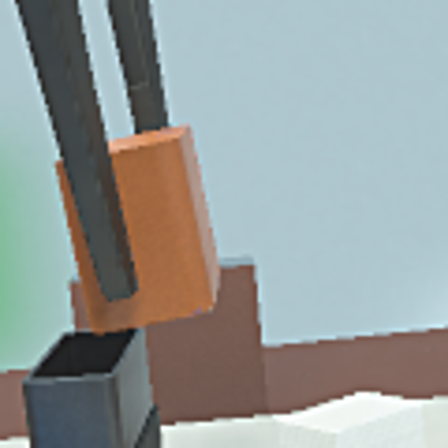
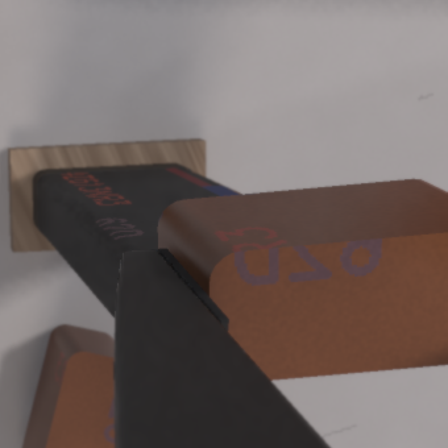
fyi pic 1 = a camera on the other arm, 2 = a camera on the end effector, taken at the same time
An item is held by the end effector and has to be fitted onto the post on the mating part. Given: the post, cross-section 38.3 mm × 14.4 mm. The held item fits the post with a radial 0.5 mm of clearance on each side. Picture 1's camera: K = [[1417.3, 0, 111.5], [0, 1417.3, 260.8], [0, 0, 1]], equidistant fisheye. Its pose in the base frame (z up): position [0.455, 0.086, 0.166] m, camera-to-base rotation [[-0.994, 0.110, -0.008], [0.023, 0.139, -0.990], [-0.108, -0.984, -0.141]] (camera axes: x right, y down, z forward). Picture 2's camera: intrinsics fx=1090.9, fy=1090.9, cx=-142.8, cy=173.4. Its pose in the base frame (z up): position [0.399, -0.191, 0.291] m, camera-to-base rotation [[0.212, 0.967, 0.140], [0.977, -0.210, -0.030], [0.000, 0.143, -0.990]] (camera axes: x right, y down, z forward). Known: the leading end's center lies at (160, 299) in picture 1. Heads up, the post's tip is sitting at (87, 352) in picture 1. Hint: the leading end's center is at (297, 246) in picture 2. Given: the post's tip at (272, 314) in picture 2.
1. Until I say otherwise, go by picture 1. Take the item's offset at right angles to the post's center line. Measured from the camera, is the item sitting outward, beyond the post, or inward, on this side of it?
Inward

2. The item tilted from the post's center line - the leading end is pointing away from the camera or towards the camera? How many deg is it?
1 deg towards

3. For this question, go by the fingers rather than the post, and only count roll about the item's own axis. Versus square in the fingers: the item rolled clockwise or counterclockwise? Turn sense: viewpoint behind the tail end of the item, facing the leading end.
counterclockwise

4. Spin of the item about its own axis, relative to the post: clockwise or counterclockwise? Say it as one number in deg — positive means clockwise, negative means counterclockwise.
-3

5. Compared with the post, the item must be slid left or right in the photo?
Left

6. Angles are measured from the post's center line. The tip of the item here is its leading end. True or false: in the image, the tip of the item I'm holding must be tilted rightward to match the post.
False
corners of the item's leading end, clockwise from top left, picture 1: (115, 288), (221, 267), (214, 312), (87, 337)
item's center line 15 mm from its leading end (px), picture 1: (140, 205)
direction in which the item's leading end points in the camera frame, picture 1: [0.21, 0.97, 0.12]
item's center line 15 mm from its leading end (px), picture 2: (339, 280)
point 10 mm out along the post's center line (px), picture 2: (296, 332)
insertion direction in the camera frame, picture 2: [0.00, -0.14, 0.99]
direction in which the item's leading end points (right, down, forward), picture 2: [0.00, -0.24, 0.97]
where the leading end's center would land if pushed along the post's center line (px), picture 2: (277, 236)
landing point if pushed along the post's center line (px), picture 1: (165, 347)

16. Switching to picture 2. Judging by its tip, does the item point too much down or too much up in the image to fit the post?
up

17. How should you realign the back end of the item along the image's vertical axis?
Tilt it up
